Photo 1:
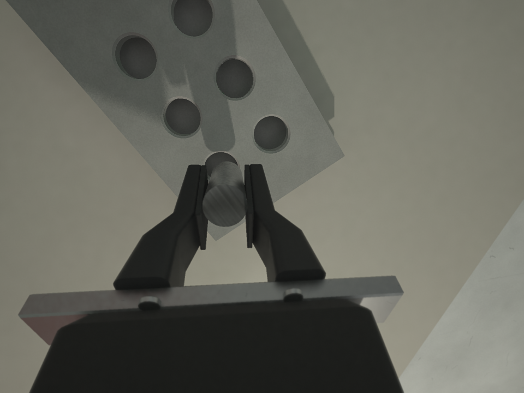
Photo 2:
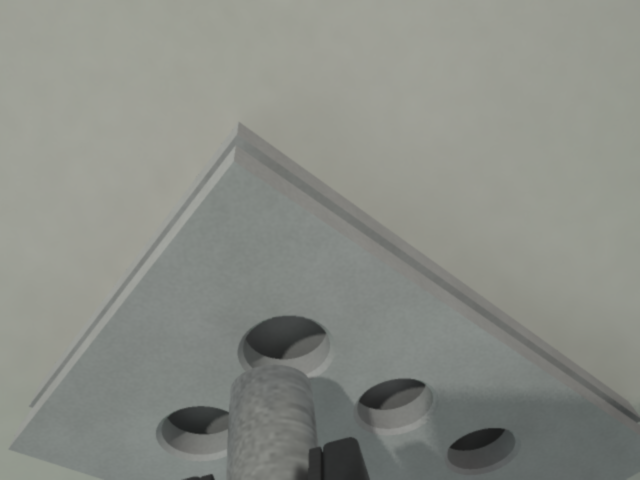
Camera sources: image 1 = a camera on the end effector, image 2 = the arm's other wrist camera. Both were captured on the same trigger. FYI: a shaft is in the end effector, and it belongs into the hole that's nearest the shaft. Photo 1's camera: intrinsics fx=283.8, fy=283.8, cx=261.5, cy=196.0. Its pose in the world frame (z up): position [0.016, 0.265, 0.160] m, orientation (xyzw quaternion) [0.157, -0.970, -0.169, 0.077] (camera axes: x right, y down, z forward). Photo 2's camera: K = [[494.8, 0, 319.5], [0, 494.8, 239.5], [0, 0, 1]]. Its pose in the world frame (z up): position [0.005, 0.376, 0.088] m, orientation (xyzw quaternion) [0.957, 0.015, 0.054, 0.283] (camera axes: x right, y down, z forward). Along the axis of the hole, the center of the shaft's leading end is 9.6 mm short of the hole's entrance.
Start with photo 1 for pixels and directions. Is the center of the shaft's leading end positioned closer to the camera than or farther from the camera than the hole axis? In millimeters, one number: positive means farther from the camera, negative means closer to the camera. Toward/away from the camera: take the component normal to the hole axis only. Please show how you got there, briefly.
Photo 1: tip at (226, 176), hole at (221, 169)
Photo 2: tip at (271, 391), hole at (287, 352)
Let g be the gap along the axis, d the offset away from photo 1's camera, and s the offset to the right in photo 1
s ≈ 3.2 mm
In photo 1 it looks 3.0 mm out along the axis: 0.26 g + 0.96 d - 0.04 s = 3.0
In photo 2 it looks 6.7 mm out along the axis: 0.72 g - 0.69 d + 0.09 s = 6.7
Solving: g = 9.5 mm, d = 0.7 mm
Answer: +0.7

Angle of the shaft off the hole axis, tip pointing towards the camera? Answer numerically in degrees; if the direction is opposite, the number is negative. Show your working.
Tip at (226, 176)
30 mm back along its center line: (225, 193)
If it were straight, that would be at (225, 198)
The difference has a component of 5.0 px closer to the camera
At about 2.44 px/mm, that's 5.0 / 2.44 = 2.0 mm
Its rear end leans asin(2.0 / 30) = 4° that way, so its tip points farther from the camera
Answer: -4
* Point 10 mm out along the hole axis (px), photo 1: (220, 174)
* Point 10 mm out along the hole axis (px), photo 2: (289, 392)
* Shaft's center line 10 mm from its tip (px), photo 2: (273, 442)
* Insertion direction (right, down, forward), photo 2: [-0.09, -0.54, 0.83]
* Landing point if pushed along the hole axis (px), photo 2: (270, 352)
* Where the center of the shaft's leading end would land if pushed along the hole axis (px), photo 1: (227, 171)

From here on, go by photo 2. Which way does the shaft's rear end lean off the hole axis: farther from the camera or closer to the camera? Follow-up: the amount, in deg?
4 degrees farther
